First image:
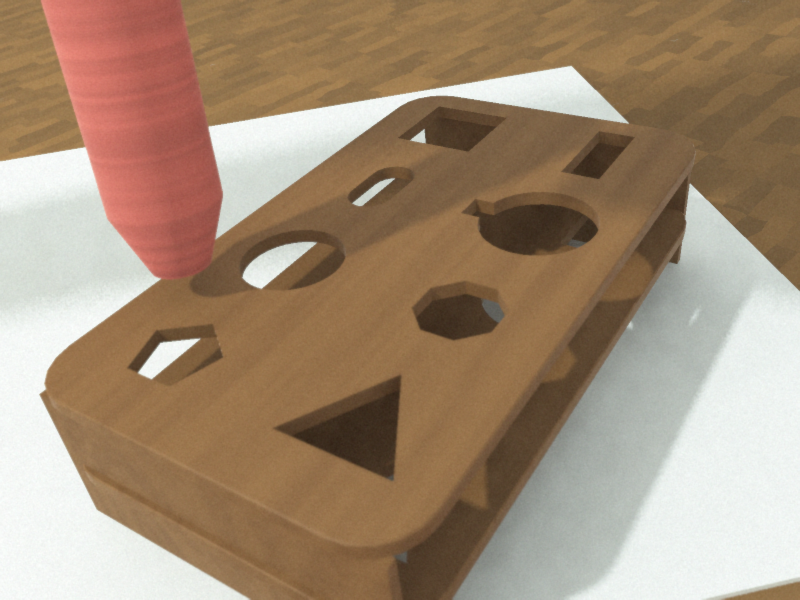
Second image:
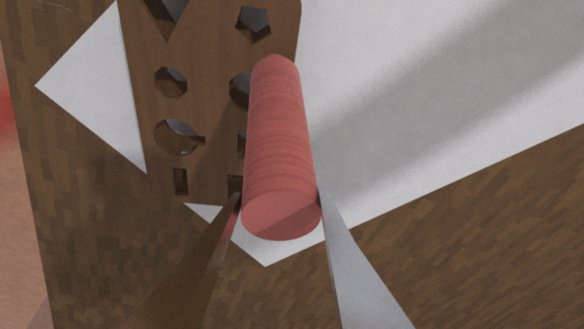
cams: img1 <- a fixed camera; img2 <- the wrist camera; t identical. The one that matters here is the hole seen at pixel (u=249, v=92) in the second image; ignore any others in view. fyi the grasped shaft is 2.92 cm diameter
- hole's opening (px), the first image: (292, 258)
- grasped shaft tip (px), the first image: (181, 264)
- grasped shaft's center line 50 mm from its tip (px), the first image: (132, 75)
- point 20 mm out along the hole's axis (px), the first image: (279, 196)
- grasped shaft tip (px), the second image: (274, 65)
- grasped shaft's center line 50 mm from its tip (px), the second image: (276, 109)
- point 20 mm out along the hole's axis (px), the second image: (246, 105)
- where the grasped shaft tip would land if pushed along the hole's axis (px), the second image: (275, 60)
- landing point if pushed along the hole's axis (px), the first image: (190, 291)
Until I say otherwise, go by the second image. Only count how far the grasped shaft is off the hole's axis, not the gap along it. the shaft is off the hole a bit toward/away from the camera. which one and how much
toward, 26.0 mm
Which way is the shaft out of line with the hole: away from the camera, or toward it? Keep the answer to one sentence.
It is out of line toward the camera.
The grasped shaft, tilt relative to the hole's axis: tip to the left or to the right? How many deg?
left, 4 degrees
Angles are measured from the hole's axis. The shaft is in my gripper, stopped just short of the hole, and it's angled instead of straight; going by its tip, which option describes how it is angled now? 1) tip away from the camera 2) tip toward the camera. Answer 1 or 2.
2
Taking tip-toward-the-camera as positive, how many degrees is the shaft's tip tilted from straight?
5 degrees
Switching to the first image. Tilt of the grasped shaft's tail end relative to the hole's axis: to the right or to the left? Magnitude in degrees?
right, 2 degrees
